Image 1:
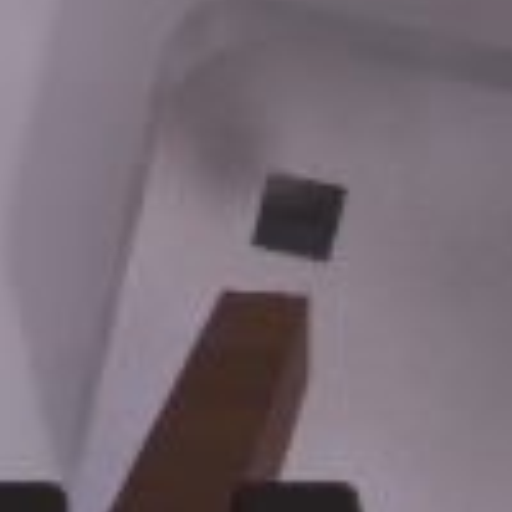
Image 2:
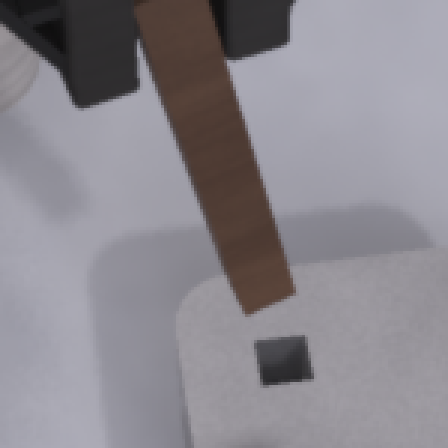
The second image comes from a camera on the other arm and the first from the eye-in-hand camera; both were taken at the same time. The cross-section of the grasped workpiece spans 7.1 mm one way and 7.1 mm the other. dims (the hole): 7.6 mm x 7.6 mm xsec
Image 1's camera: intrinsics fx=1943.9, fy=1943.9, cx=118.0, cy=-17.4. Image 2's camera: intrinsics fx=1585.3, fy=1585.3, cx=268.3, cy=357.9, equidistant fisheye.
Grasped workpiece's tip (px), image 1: x=265, y=334
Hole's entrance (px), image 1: x=299, y=217
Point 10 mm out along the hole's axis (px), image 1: x=308, y=248
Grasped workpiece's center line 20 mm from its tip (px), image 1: x=232, y=416
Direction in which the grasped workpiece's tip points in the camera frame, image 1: [0.19, -0.12, 0.97]
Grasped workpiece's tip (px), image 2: x=260, y=283
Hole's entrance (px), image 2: x=283, y=360
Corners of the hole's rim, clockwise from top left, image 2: x=253, y=341, x=304, y=334, x=313, y=379, x=261, y=386
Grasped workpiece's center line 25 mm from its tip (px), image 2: x=223, y=173
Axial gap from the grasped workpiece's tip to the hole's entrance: 26.6 mm
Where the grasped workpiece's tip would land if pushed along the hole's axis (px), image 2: x=257, y=384
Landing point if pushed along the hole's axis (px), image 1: x=247, y=240

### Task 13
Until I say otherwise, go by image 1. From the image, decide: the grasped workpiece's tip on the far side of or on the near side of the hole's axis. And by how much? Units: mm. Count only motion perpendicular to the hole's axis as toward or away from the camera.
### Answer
1.0 mm to the far side

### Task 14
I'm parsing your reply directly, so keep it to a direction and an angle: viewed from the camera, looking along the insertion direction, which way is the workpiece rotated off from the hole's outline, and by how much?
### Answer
counterclockwise 13°

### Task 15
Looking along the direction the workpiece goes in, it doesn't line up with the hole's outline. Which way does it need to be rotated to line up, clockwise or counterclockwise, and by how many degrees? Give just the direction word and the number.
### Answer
clockwise 13

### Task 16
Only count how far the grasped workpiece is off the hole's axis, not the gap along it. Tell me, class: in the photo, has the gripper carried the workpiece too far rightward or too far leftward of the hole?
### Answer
It has carried it too far leftward.

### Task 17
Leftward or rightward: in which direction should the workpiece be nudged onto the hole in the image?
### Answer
Rightward

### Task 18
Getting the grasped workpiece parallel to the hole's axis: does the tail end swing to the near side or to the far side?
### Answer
Far side

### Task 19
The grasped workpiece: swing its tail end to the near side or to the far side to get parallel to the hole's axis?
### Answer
Far side

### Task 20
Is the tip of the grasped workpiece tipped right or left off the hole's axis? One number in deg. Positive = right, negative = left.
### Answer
10

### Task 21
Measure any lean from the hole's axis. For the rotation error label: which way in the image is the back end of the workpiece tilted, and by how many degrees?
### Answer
Left, 10°

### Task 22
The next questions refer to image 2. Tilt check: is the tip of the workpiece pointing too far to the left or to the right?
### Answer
right
